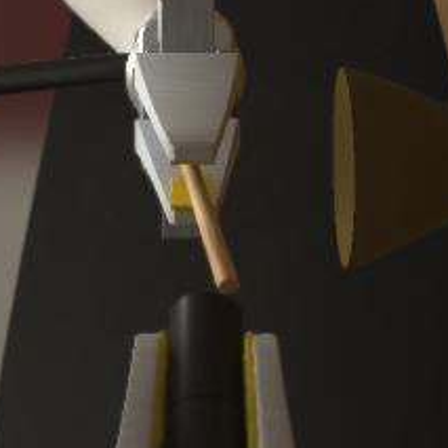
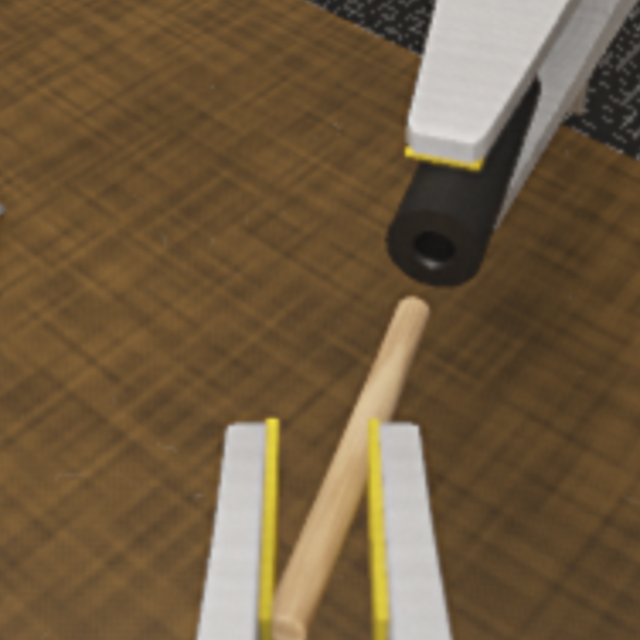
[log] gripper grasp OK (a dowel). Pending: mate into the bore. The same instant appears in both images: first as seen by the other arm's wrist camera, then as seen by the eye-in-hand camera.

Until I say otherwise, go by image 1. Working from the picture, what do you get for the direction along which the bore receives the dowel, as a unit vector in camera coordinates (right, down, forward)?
[0.00, 0.42, -0.91]
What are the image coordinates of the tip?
[229, 287]
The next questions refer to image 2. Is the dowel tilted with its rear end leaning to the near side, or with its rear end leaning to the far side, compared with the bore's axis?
near side
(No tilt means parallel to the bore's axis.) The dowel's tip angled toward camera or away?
away
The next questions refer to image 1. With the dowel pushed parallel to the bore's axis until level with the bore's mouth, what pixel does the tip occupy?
[229, 315]
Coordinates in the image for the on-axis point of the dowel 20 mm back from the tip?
[210, 229]
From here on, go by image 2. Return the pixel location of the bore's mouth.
[433, 249]
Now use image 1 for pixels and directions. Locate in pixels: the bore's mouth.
[206, 316]
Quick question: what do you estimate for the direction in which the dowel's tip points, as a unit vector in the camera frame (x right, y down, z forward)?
[0.18, 0.36, -0.91]
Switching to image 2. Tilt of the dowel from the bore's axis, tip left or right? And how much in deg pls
0.7° left
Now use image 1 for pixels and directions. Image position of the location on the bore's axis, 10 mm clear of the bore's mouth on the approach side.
[206, 281]
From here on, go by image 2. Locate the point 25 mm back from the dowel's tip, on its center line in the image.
[369, 423]
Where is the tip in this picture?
[413, 311]
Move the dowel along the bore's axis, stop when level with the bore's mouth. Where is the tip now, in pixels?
[429, 273]
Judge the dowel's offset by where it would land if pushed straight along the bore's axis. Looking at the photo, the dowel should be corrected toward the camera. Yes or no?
Yes
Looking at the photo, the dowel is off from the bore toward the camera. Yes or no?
No
